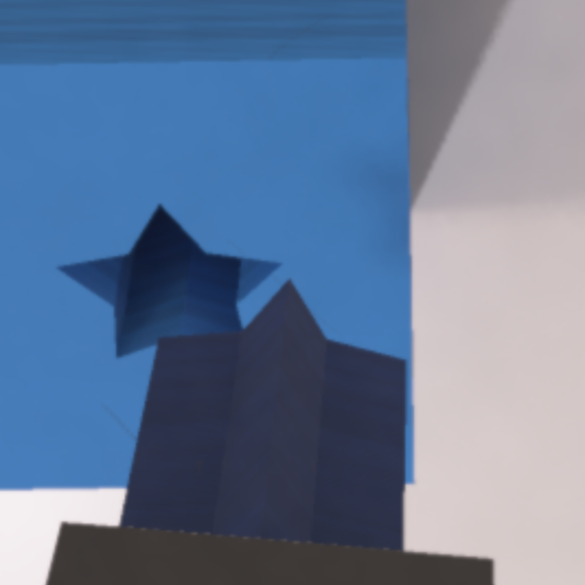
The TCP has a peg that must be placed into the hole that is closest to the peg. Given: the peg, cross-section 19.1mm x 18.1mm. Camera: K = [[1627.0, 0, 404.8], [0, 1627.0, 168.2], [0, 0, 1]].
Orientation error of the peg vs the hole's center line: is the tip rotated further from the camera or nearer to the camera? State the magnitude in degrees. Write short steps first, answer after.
If it were straight, the peg would be seen about 48° from end-on
It's seen about 42° from end-on
Its tail end leans 48 - 42 = 6° nearer to the camera, so its tip points further from the camera
Answer: further, 6°
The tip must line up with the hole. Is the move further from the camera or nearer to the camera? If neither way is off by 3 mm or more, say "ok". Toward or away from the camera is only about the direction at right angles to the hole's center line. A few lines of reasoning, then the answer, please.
Tip at [280, 378], hole at [173, 291]
Gap along the axis ≈ 19.2 mm
Pushed straight in, it lands at [291, 213]
Its miss has a component of 89.4 px nearer to the camera
Scale that way ≈ 8.2 px/mm
Offset = 89.4 / 8.2 = 10.9 mm
Answer: further
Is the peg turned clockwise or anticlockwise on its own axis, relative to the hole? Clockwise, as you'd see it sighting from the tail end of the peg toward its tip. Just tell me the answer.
clockwise
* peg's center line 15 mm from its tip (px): [264, 521]
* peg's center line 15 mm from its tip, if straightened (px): [269, 537]
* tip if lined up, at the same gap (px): [149, 457]
